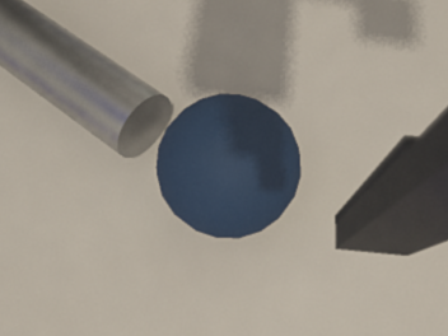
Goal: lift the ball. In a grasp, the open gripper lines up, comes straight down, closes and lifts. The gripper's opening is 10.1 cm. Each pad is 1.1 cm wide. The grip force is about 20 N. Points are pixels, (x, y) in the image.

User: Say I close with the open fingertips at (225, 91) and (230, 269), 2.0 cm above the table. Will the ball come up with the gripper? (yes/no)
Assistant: yes
